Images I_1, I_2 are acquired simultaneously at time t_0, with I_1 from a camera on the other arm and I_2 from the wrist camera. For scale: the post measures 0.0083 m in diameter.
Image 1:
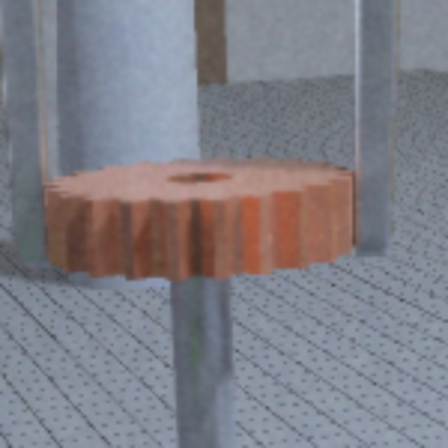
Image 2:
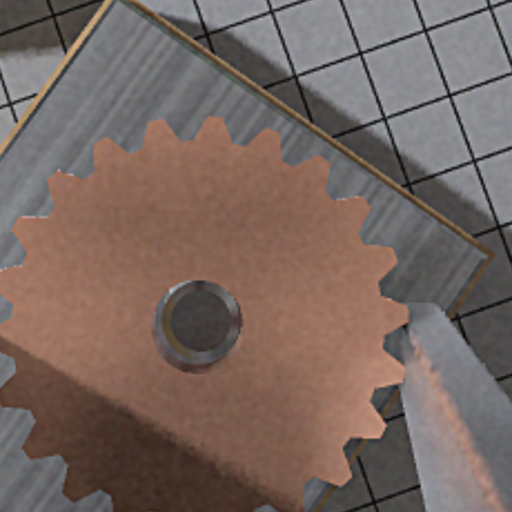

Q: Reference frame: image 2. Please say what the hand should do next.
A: It's lined up and straight, so guide it straight on.
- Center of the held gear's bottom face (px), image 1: [201, 251]
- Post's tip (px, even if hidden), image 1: [199, 255]
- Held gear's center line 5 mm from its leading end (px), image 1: [199, 213]
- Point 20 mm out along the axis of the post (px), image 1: [192, 99]
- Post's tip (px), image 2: [200, 321]
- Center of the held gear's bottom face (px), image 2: [197, 320]
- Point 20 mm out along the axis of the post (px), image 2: [201, 336]
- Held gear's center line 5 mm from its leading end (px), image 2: [197, 323]
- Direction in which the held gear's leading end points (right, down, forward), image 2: [0.00, 0.10, 0.99]
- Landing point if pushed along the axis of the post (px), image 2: [197, 319]
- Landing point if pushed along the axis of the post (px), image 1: [201, 255]

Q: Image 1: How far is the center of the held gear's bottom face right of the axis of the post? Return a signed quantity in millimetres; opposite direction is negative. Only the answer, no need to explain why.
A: 0
